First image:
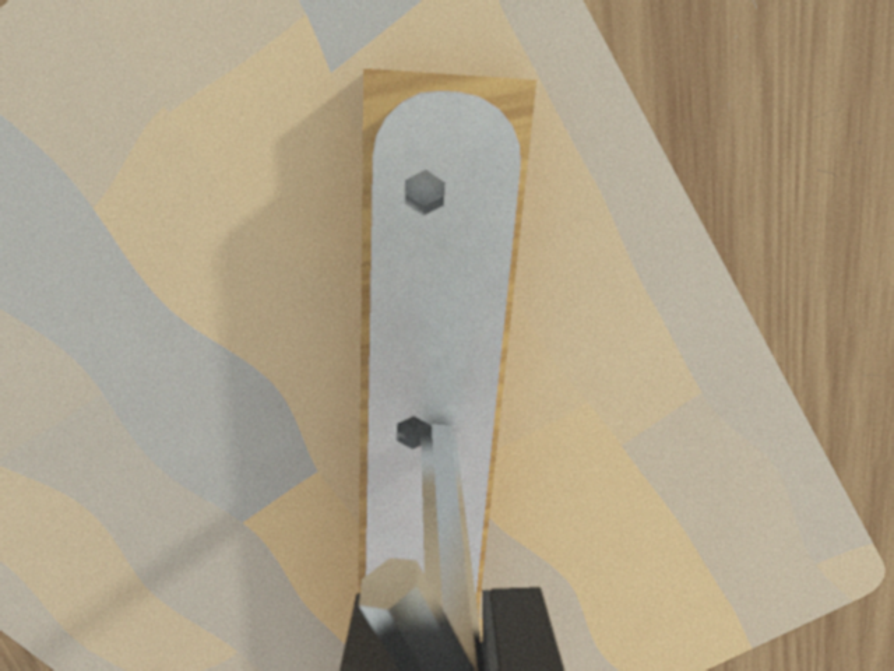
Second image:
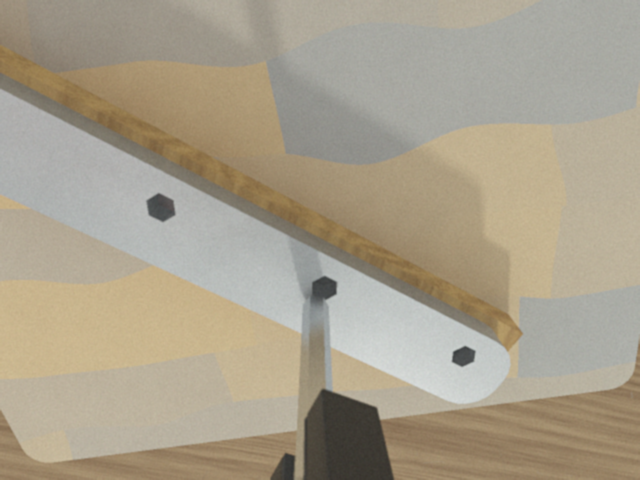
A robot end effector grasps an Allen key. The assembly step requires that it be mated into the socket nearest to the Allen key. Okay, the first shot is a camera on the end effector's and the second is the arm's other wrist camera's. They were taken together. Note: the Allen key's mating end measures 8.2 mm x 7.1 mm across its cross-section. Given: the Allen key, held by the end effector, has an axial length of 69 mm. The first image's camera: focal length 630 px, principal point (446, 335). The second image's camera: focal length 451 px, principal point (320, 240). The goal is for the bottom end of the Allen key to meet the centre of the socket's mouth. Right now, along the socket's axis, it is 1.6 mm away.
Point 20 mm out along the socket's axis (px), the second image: (327, 324)
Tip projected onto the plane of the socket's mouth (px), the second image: (315, 302)
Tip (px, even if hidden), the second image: (315, 304)
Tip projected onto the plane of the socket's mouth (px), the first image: (438, 433)
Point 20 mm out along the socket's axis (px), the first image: (410, 486)

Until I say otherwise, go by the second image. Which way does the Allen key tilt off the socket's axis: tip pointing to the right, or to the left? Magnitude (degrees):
1° right

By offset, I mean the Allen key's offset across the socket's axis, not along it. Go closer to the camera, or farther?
Closer.

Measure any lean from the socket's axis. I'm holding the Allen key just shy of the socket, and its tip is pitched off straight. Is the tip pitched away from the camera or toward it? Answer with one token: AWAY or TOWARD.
TOWARD

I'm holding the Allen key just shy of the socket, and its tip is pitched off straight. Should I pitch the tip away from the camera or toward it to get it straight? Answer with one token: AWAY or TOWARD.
AWAY
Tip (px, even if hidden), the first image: (438, 437)
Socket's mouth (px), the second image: (324, 288)
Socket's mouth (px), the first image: (413, 432)
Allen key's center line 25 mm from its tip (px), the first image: (443, 508)
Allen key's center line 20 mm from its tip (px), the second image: (315, 345)
